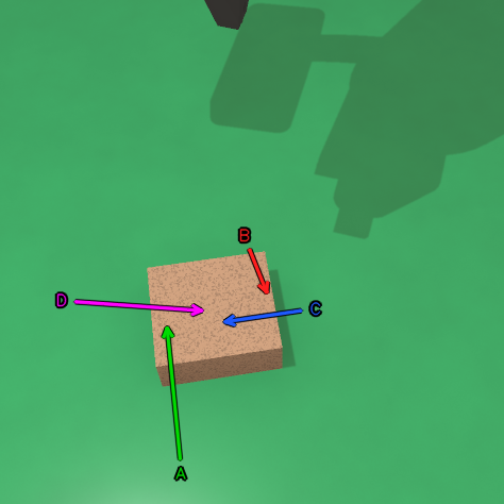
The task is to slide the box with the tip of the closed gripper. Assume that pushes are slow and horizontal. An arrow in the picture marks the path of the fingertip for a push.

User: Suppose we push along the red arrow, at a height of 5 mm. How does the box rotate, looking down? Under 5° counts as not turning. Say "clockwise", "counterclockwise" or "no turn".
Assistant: clockwise
